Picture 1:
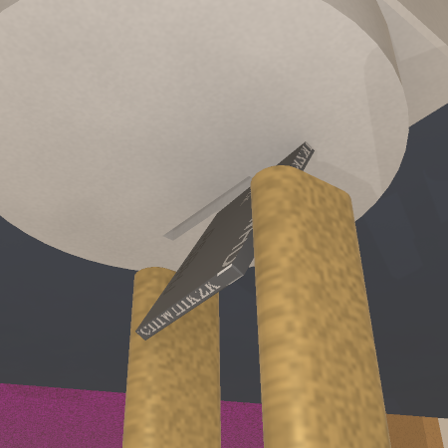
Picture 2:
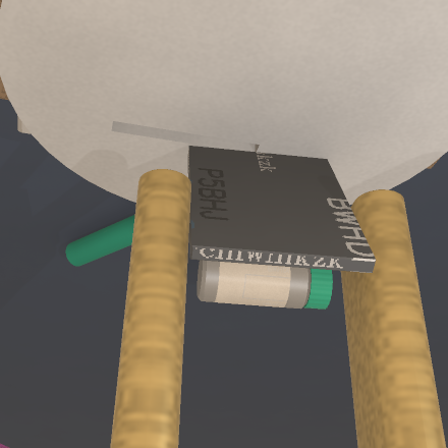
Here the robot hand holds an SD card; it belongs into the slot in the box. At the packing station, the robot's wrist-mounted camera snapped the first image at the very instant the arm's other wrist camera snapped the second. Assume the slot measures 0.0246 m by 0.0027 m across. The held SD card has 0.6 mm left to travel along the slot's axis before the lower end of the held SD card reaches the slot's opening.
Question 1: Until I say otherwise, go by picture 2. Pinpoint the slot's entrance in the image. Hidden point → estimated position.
[186, 138]
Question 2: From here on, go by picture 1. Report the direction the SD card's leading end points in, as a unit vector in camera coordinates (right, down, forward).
[0.41, -0.57, 0.72]
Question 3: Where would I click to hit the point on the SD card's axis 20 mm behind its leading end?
[218, 253]
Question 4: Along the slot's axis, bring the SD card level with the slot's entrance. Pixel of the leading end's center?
[262, 181]
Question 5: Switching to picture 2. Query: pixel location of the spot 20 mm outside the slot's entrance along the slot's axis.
[180, 243]
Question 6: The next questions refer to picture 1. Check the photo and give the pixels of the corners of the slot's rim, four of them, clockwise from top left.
[162, 236], [248, 175], [260, 182], [173, 240]
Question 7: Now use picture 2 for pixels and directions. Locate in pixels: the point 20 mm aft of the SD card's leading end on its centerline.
[272, 214]
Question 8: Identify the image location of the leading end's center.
[258, 157]
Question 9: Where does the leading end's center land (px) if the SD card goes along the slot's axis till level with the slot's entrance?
[257, 154]
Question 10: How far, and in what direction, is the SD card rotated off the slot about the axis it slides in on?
5 degrees counterclockwise
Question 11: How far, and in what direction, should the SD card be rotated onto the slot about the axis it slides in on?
5 degrees clockwise
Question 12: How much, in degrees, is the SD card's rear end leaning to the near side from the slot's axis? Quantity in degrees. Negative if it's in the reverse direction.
+29
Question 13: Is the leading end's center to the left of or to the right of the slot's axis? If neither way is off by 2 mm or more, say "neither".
right
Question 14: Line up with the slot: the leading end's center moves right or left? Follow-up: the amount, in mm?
12 mm left
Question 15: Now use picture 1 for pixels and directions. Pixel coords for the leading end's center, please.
[262, 183]
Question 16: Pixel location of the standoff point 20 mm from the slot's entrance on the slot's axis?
[208, 308]
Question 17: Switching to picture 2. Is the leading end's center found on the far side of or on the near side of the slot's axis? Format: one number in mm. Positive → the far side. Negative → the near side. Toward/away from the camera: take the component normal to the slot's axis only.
+4
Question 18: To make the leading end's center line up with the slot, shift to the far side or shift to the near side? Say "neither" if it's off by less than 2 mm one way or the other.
near side
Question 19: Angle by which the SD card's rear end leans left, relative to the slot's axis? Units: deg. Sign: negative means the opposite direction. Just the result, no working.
-4
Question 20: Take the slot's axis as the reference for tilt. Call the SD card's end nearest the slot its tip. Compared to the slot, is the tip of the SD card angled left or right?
Left.
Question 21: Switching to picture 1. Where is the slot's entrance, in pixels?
[208, 210]
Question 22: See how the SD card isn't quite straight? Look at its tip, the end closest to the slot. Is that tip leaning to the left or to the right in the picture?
Right
